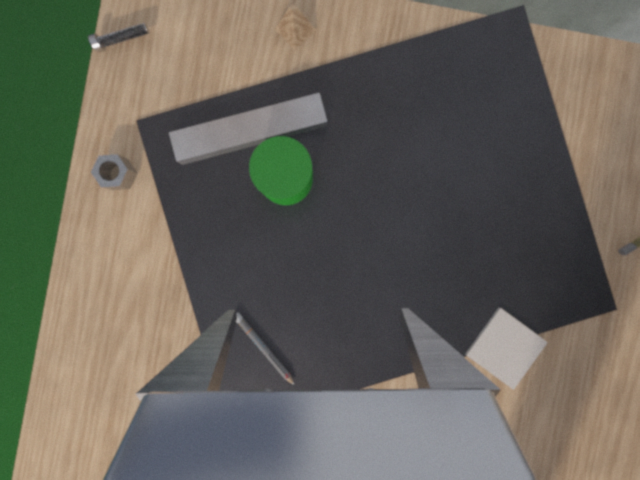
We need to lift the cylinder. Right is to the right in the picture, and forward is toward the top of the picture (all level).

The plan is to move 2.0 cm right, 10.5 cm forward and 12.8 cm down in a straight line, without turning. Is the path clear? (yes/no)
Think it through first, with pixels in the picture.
Path of the gripper's tip: [318, 312] to [339, 168]
Height above the table: 16.3 cm to 3.5 cm
After 15.2 cm, a finger hits the cylinder at [290, 178].
Answer: no
